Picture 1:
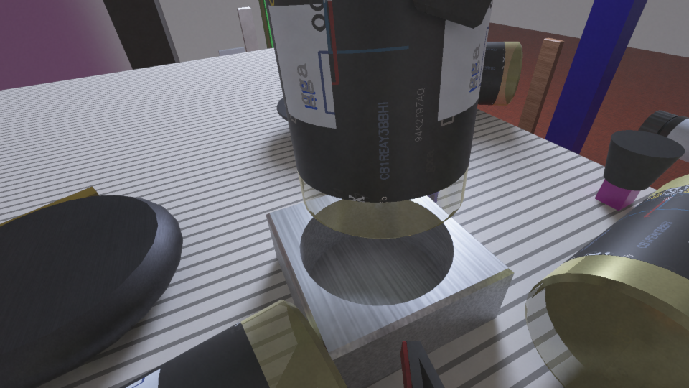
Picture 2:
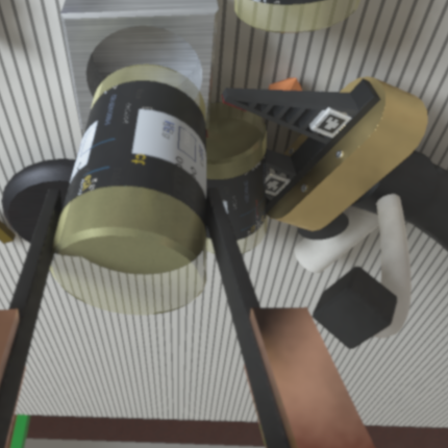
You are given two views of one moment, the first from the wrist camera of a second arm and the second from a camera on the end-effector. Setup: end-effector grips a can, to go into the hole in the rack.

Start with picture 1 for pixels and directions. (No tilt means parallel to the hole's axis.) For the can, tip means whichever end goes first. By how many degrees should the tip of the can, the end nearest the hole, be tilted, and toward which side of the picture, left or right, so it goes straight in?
2° to the left
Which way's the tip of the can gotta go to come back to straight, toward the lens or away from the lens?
Away
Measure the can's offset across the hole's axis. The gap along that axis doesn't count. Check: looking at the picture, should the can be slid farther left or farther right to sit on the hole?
Farther left
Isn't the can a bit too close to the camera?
Yes
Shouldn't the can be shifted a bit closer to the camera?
No
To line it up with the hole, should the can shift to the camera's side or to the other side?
the other side
